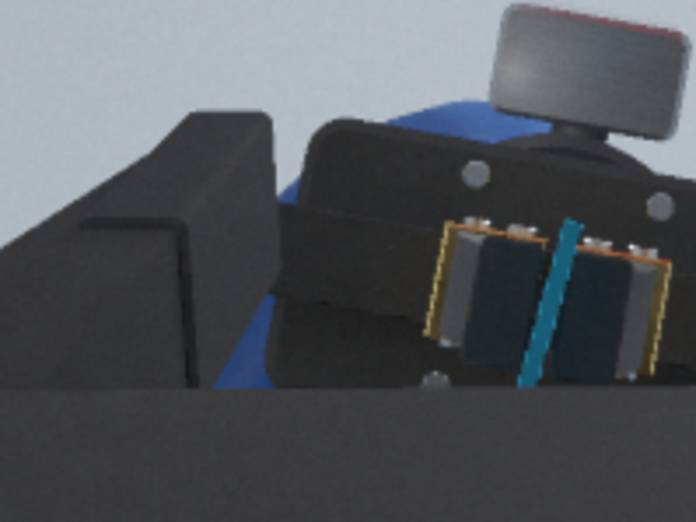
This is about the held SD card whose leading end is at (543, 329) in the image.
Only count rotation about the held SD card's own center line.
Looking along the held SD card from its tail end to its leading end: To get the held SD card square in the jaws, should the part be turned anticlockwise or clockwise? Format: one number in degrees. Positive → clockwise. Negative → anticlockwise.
+6
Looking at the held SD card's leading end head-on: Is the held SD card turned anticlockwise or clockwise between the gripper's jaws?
clockwise
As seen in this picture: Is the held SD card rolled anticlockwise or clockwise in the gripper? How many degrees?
clockwise, 6 degrees
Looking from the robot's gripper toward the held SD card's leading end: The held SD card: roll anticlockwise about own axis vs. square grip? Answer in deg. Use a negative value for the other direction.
+6
